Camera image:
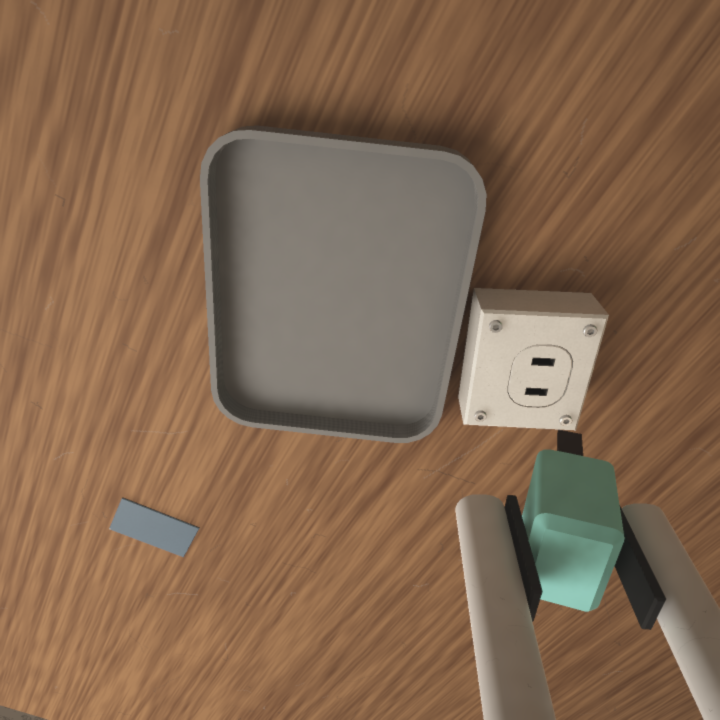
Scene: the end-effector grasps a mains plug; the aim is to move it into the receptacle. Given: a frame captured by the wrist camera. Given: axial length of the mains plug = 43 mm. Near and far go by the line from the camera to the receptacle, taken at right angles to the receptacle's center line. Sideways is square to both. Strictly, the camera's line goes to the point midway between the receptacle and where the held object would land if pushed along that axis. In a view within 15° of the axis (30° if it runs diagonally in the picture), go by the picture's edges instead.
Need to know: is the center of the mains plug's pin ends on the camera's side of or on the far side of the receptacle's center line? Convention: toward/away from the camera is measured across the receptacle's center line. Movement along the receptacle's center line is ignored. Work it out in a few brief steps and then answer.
Tip at [564, 450], receptacle at [539, 377]
Gap along the axis ≈ 45.1 mm
Pushed straight in, it lands at [529, 369]
Its miss has a component of 11.0 px towards the camera
Scale that way ≈ 2.32 px/mm
Offset = 11.0 / 2.32 = 4.7 mm
Final answer: Camera's side
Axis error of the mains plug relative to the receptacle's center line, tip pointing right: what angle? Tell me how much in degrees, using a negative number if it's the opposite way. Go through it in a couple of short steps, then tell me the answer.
Tip at [564, 450]
30 mm back along its center line: [566, 527]
If it were straight, that would be at [599, 532]
The difference has a component of 27.9 px left
At about 4.36 px/mm, that's 27.9 / 4.36 = 6.4 mm
Its tail end leans asin(6.4 / 30) = 12° that way, so its tip points right
Final answer: 12
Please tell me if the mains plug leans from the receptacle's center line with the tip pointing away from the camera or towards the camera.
Away
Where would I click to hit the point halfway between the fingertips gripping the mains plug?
[557, 511]
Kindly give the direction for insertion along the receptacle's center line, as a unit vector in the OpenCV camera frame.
[0.05, -0.50, 0.86]
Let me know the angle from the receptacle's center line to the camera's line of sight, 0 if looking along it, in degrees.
35
